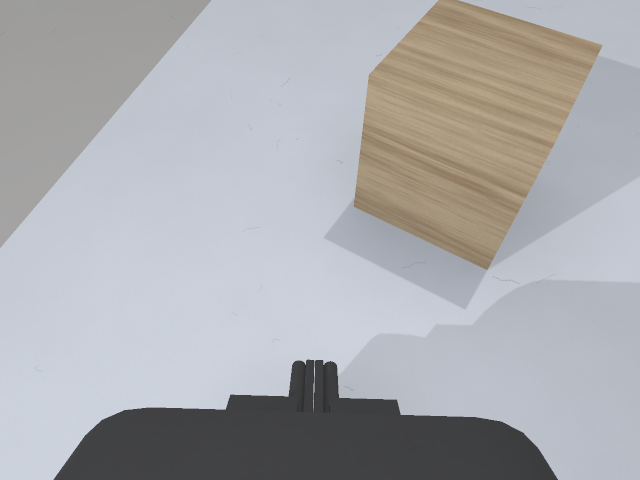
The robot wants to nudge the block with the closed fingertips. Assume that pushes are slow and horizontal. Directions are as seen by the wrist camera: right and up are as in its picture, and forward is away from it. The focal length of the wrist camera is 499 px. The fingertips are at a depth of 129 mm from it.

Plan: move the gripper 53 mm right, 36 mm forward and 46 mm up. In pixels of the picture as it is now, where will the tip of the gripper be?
(476, 218)

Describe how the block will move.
It slides, and turns counterclockwise by about 20° (seen from above).
